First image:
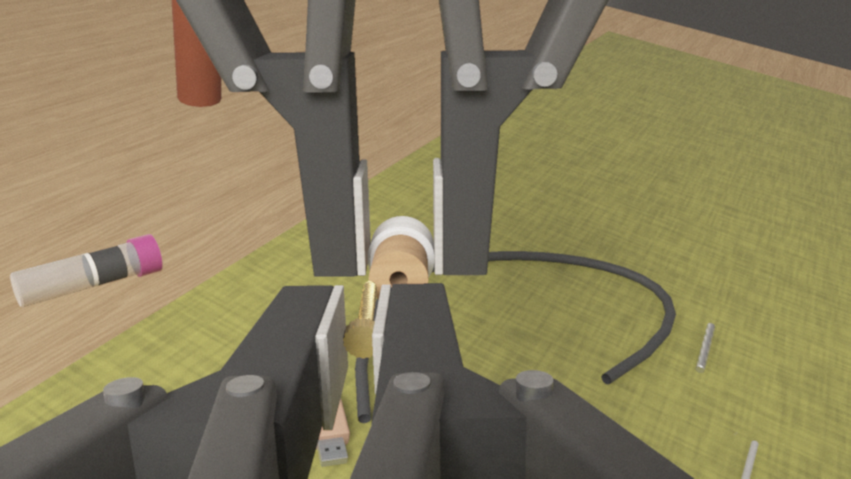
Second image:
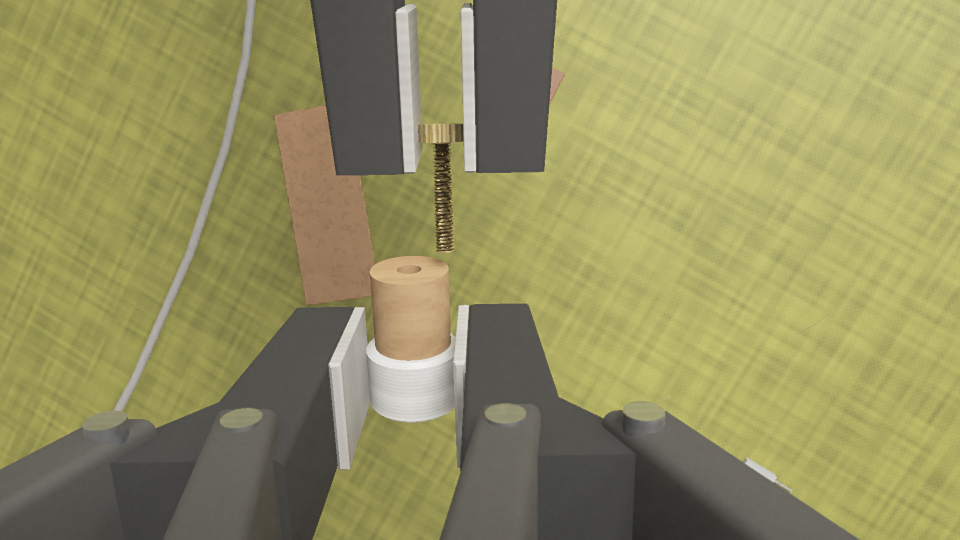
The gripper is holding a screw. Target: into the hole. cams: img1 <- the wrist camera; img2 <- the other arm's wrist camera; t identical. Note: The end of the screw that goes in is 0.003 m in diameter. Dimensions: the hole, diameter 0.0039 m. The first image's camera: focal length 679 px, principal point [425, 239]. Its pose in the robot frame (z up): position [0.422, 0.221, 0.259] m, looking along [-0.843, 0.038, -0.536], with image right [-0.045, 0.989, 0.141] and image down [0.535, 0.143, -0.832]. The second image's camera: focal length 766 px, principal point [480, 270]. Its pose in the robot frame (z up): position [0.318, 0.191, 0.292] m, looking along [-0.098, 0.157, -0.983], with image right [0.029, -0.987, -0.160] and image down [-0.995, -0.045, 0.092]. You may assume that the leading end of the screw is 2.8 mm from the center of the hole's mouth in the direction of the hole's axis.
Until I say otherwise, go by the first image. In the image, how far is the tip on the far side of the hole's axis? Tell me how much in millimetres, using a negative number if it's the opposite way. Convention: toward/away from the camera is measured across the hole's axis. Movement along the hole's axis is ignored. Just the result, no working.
2
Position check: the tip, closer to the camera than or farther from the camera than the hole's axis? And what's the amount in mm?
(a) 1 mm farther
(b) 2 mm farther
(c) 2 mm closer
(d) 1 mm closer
b
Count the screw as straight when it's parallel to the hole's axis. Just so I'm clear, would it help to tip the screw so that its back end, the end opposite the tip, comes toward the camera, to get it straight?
Yes
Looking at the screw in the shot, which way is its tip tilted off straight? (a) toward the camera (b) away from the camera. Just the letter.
a
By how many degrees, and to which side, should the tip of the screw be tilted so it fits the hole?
2° to the right
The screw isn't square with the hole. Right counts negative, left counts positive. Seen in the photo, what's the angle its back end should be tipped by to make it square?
2°
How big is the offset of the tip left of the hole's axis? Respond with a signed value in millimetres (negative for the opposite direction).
6
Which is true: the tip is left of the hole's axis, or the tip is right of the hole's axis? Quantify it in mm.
6 mm left
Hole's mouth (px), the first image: [398, 279]
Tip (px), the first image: [370, 287]
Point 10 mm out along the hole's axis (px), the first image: [396, 296]
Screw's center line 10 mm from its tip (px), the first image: [366, 312]
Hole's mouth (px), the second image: [409, 269]
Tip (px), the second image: [445, 251]
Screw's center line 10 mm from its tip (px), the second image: [443, 188]
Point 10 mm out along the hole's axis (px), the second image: [406, 209]
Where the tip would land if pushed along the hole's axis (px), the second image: [445, 267]
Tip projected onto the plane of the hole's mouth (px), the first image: [371, 282]
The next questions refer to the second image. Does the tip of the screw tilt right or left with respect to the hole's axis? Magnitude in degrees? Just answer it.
1° left
